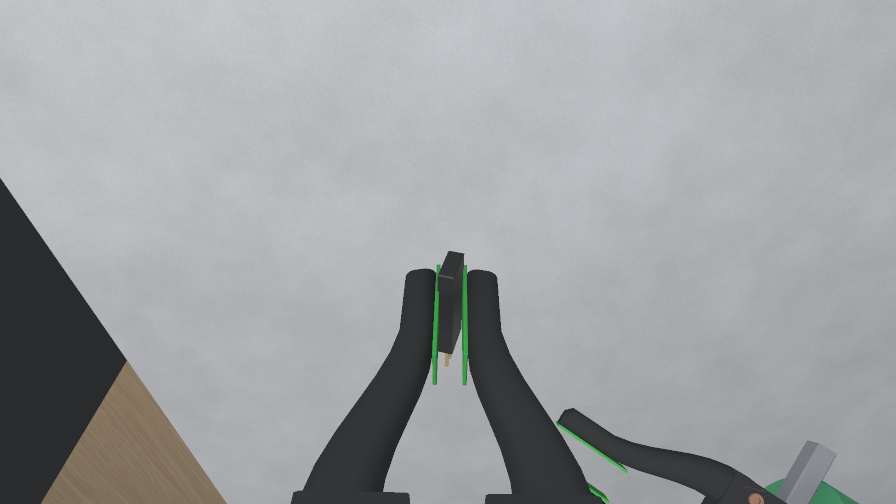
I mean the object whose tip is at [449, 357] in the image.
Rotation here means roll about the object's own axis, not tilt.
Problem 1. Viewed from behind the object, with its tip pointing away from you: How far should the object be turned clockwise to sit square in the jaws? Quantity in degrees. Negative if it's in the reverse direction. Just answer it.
-14
